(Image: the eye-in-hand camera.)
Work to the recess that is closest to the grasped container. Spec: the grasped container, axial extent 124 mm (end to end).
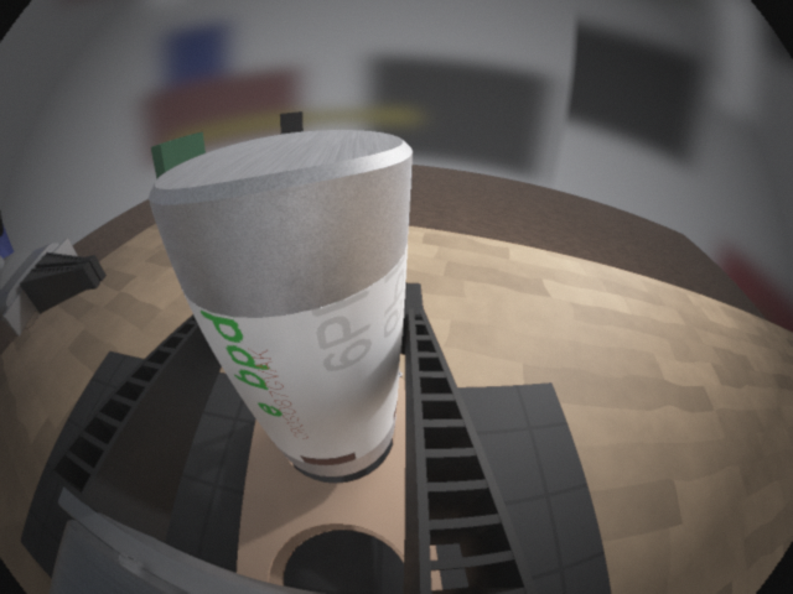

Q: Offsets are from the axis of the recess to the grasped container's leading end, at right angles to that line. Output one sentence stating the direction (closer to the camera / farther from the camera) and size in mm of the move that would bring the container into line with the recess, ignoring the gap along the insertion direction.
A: Move it 1.2 mm farther from the camera.
